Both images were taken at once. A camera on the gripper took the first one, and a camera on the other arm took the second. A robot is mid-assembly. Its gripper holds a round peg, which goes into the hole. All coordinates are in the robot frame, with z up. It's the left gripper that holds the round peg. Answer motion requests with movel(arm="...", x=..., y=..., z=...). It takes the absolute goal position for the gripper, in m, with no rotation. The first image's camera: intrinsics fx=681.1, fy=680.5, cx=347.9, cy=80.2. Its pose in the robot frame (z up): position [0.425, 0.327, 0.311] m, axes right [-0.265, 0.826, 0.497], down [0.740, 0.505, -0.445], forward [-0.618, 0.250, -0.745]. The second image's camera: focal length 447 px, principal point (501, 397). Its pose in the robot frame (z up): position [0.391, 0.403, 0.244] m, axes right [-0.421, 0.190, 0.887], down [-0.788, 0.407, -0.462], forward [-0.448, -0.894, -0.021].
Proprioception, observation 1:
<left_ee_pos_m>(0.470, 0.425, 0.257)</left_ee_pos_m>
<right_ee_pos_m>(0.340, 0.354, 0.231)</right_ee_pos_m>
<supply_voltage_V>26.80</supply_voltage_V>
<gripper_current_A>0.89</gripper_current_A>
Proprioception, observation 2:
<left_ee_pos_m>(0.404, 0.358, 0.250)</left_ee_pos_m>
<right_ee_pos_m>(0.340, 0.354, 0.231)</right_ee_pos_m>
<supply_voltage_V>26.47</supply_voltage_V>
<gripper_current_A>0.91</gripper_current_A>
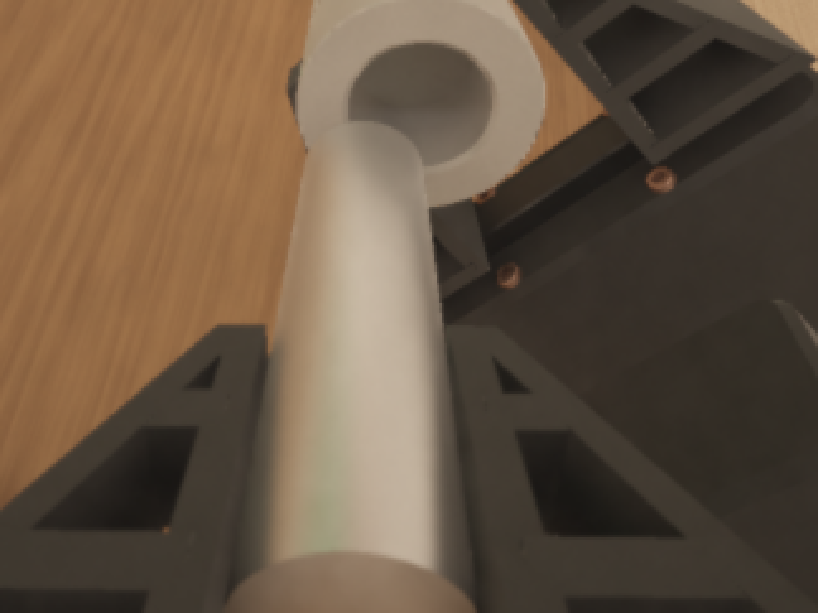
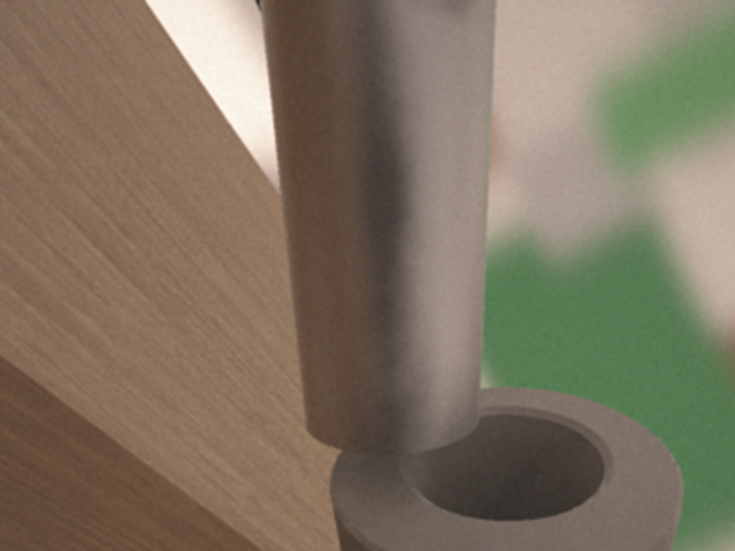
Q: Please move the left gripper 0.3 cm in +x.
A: movel(arm="left", x=0.407, y=0.358, z=0.250)

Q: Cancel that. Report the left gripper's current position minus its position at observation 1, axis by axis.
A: (-0.066, -0.067, -0.007)

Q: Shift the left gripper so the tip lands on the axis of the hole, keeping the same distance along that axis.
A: movel(arm="left", x=0.399, y=0.360, z=0.260)
